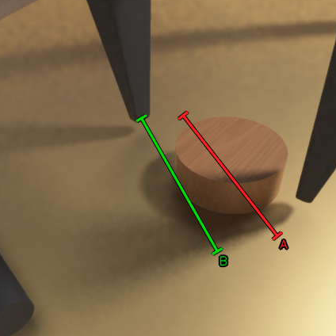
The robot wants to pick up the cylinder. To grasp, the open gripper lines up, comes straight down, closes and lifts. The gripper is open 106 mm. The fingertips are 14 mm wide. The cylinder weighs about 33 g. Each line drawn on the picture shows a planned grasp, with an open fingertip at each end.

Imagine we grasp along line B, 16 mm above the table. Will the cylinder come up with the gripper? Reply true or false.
false
